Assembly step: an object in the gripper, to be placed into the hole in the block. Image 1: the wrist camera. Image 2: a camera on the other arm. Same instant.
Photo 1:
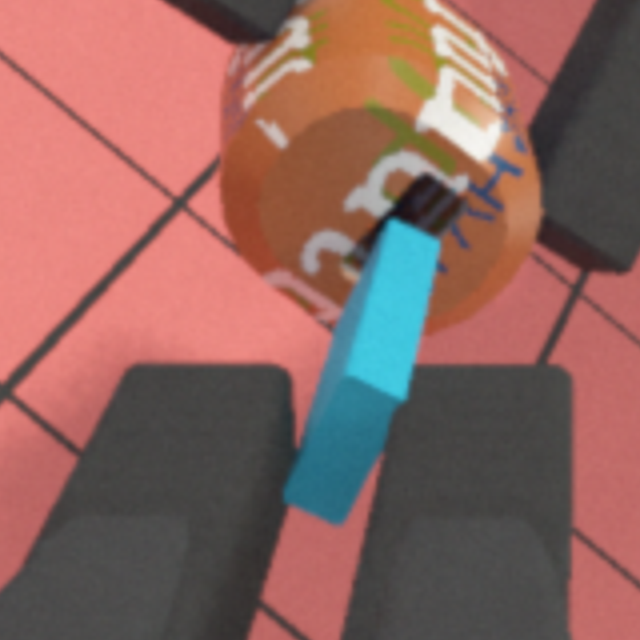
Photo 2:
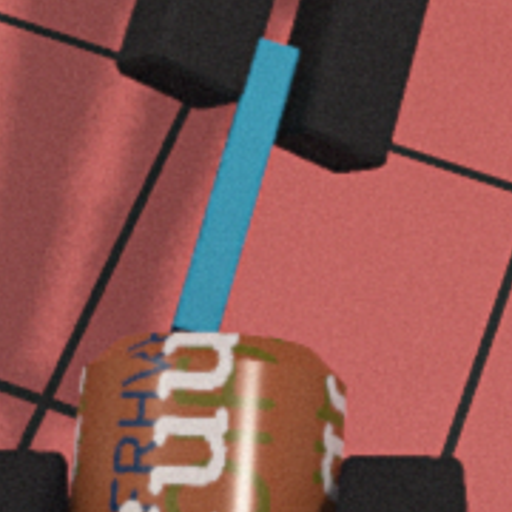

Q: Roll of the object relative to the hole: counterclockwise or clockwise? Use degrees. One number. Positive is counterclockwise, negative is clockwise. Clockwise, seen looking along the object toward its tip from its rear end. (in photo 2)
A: +14

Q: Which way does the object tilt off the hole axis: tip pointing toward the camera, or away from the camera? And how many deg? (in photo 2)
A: Away, 3 deg

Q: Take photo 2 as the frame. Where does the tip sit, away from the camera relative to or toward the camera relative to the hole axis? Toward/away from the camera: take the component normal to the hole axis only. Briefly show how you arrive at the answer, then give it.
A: Photo 2: tip at [191, 338], hole at [193, 350]
Photo 1: tip at [388, 284], hole at [405, 236]
Let g be the gap along the axis, d the offset away from photo 2's camera, and s the offset to the right in photo 2
s ≈ -0.2 mm
In photo 2 it looks 0.9 mm out along the axis: 0.98 g - 0.2 d = 0.9
In photo 1 it looks 2.7 mm out along the axis: 0.46 g + 0.71 d - 0.54 s = 2.7
Solving: g = 1.5 mm, d = 2.7 mm
Answer: Away

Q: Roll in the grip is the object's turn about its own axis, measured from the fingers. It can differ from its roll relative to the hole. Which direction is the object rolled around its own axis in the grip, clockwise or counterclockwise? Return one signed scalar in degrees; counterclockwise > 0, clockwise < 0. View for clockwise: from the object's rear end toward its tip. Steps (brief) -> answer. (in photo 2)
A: Across its tip, its midline runs from [169, 332] to [212, 345]
Square in the fingers, that would run from [172, 331] to [209, 345]
So it's rolled about 27° clockwise
Answer: -27

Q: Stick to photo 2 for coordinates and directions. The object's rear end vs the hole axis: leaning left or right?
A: Right

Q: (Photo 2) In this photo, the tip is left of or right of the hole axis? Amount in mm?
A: Left, 0.2 mm

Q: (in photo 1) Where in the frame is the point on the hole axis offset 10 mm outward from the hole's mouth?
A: [417, 318]

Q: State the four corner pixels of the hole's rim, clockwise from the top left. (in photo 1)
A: [424, 170], [473, 206], [387, 301], [337, 266]

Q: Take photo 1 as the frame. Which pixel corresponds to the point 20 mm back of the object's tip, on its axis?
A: [351, 419]

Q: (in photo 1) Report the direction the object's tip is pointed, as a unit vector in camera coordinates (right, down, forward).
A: [0.04, -0.20, 0.98]

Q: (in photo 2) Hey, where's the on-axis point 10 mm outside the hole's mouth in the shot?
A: [203, 223]

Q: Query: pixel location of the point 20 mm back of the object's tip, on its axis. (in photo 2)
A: [260, 101]

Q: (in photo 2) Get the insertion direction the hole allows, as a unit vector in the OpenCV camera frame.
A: [-0.04, 0.95, -0.32]

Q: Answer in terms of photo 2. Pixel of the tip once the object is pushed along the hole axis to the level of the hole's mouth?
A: [190, 357]

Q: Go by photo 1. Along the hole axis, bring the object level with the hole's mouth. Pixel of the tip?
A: [386, 273]
